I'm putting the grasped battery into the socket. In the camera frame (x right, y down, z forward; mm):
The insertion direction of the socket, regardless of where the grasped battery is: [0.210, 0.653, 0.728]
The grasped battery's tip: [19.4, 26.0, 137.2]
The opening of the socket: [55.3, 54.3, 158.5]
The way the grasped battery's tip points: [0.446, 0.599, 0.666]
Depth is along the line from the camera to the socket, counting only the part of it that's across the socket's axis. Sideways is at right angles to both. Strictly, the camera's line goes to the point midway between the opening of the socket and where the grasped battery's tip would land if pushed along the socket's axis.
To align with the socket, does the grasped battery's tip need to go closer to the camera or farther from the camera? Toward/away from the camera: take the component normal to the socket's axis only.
closer
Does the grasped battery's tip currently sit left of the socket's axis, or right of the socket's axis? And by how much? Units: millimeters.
28.4 mm left
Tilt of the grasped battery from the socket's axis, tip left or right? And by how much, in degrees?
14° right
